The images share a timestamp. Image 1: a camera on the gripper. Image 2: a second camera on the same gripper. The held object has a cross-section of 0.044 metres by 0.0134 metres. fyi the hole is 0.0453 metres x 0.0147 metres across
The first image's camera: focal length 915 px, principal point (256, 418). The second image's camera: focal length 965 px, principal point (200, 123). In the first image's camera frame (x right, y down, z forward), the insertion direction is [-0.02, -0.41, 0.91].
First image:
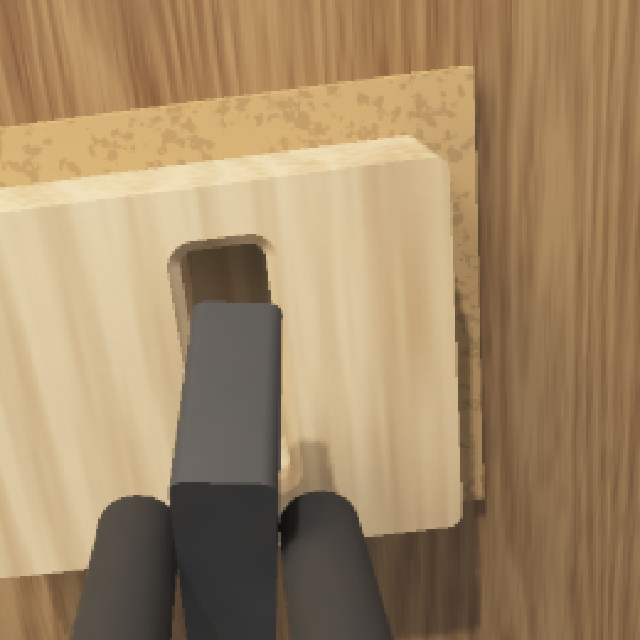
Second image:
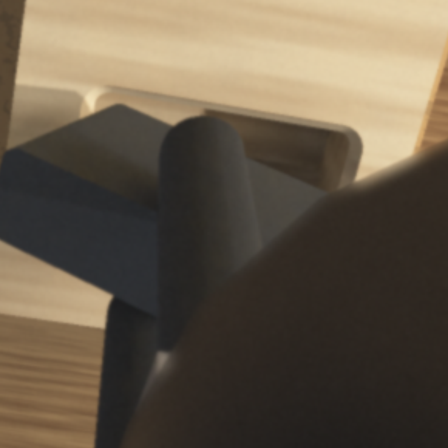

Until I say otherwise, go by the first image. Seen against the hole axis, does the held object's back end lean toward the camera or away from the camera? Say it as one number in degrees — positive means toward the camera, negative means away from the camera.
-23
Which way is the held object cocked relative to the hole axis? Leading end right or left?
right
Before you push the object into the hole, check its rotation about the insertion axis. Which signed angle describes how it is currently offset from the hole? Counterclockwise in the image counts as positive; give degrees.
-7°
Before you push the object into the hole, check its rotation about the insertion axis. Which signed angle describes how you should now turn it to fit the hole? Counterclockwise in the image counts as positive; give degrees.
+7°
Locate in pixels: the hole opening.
(238, 375)
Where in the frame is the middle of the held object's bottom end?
(240, 407)
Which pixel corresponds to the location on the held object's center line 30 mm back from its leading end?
(229, 560)
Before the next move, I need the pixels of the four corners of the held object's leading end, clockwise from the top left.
(191, 301), (282, 303), (279, 492), (205, 490)
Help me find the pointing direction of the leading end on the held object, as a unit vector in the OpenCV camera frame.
[0.04, -0.73, 0.69]
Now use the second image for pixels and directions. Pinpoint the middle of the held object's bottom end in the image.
(219, 188)
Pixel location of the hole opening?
(218, 154)
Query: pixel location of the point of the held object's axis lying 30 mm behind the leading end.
(150, 246)
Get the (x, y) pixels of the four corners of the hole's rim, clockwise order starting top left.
(95, 93), (355, 137), (334, 212), (82, 171)
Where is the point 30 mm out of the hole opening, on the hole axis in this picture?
(228, 238)
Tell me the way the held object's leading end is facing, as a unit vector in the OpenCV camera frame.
[0.32, -0.19, 0.93]
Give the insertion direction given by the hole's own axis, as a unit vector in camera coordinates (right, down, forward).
[-0.03, -0.37, 0.93]
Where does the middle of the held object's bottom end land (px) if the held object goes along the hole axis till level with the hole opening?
(216, 155)
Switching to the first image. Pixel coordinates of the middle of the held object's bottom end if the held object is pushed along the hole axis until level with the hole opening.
(239, 377)
